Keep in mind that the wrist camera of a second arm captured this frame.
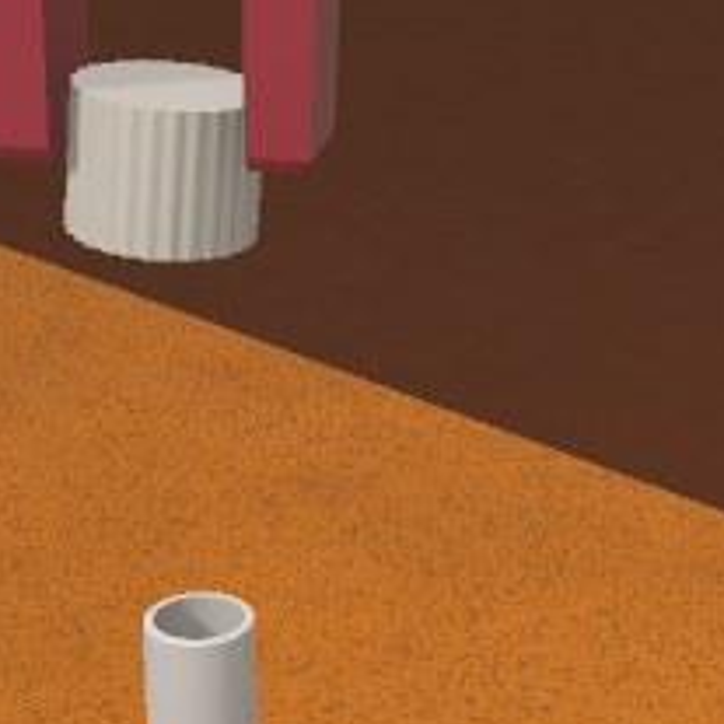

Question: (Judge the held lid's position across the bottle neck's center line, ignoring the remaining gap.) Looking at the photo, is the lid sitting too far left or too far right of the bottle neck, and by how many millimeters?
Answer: Too far left, 2 mm
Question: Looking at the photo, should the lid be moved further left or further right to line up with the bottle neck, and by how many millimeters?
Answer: Further right, 2 mm
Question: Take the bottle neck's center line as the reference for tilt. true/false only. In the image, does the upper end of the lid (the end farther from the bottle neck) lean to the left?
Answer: false
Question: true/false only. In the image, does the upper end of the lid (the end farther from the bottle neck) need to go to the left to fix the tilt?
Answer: true
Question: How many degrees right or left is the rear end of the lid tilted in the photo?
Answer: 4.7° right.
